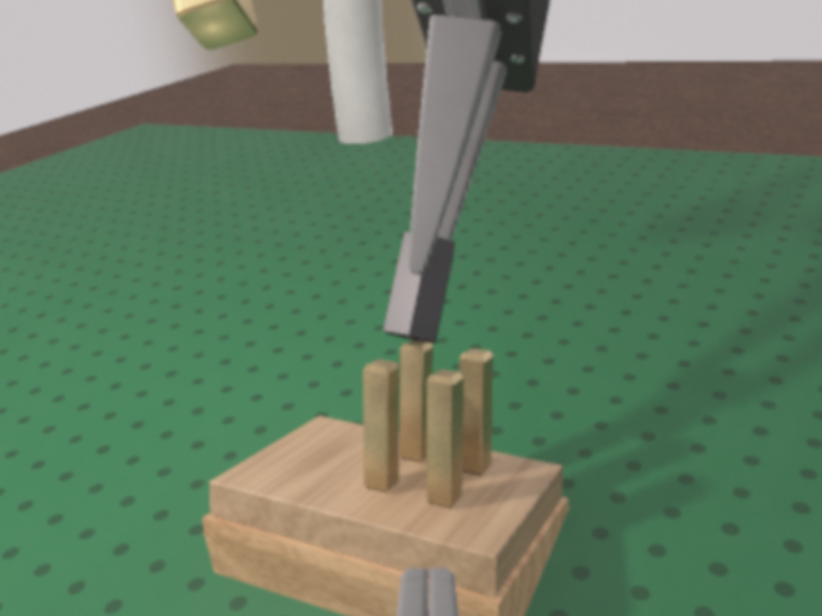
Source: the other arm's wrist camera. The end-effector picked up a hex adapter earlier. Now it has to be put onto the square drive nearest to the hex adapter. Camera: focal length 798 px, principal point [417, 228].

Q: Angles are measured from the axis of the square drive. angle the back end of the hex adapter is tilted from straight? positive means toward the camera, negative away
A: -21°

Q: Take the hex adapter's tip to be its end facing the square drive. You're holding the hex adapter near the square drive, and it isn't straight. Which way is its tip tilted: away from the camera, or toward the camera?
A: toward

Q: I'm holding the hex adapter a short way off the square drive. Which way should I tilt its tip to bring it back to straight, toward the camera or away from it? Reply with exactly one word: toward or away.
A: away

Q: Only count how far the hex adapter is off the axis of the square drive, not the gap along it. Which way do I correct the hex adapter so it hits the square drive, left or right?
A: right

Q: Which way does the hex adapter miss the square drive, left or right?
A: left

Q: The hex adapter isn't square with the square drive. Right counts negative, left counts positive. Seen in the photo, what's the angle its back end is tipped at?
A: -12°

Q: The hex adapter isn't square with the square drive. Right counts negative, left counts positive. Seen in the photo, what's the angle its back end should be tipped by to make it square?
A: 12°

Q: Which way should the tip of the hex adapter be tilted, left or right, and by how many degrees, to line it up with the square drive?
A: Right, 12 degrees
